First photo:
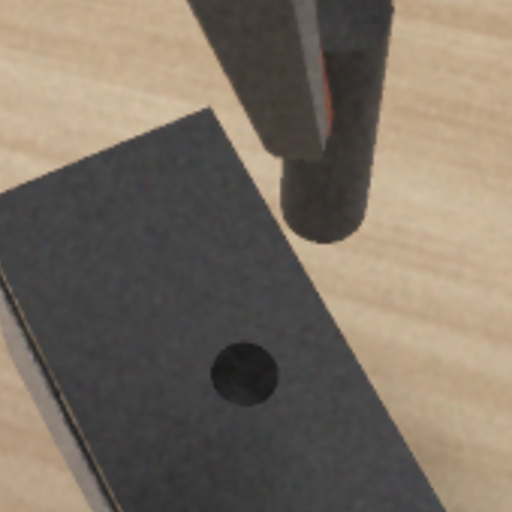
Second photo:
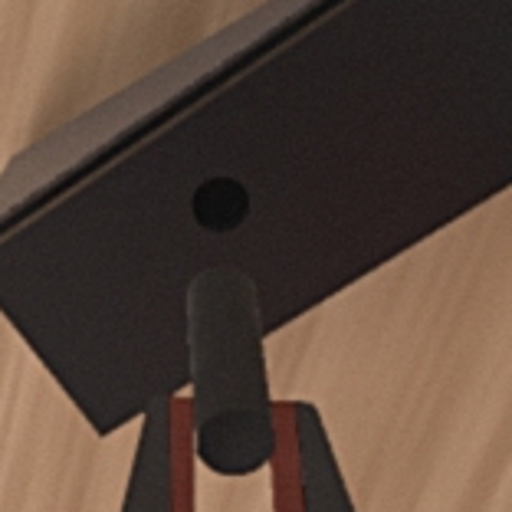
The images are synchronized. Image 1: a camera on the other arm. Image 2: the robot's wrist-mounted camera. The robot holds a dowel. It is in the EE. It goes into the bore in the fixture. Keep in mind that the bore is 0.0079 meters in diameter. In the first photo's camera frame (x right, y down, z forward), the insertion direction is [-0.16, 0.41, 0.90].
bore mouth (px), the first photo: (245,374)
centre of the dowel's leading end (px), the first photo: (323,205)
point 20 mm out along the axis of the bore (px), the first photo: (260,307)
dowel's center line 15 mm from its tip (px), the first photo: (330,116)
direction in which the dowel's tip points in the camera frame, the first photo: [-0.06, 0.42, 0.91]
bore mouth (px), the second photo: (220,204)
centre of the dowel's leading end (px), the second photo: (221,296)
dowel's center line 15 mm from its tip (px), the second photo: (228,365)
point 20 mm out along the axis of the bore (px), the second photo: (228,258)
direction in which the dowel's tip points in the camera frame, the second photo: [0.06, -0.56, 0.83]
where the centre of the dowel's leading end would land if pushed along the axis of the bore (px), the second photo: (207,179)
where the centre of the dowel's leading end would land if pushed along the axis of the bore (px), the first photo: (276,363)

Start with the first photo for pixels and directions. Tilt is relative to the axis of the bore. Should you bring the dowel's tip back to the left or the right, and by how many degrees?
The left, 6°

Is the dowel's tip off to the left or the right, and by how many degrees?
The right, 6°

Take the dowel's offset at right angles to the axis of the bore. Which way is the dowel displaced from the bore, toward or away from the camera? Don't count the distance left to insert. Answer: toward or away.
away
